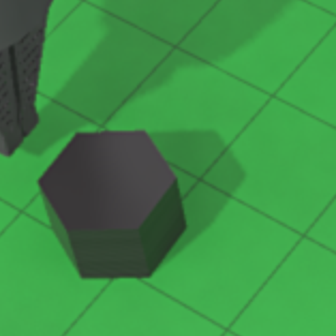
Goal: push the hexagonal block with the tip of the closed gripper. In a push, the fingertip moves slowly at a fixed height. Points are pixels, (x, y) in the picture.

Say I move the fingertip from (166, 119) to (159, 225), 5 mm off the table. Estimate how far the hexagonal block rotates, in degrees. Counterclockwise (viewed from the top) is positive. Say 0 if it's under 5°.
-45
